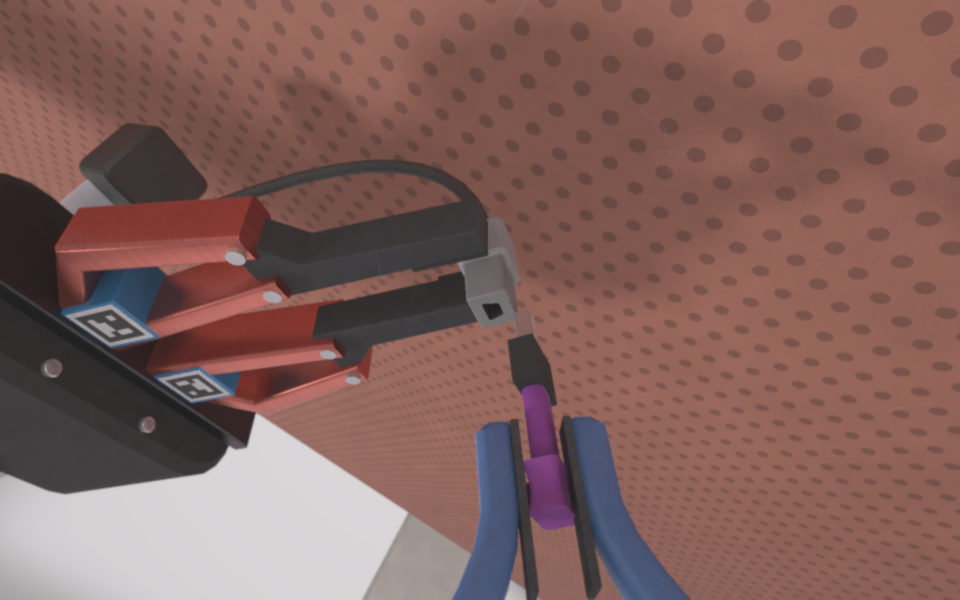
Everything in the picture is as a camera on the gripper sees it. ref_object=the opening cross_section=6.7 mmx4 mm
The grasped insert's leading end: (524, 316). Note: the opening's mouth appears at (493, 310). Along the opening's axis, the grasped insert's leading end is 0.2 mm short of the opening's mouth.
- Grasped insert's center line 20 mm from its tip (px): (535, 389)
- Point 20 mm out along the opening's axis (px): (501, 382)
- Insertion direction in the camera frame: [-0.07, -0.77, 0.64]
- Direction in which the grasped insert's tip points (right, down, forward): [-0.08, -0.78, 0.62]
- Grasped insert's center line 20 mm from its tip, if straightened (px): (534, 388)
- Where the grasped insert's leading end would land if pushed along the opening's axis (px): (523, 316)

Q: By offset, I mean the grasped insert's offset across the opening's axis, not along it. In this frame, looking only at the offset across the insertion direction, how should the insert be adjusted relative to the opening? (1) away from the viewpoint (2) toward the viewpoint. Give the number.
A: 2

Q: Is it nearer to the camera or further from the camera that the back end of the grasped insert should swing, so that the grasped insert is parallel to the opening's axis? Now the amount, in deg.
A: Nearer, 1°

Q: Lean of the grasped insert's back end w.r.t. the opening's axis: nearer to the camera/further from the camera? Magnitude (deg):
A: Further, 1°
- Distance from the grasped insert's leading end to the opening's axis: 8 mm
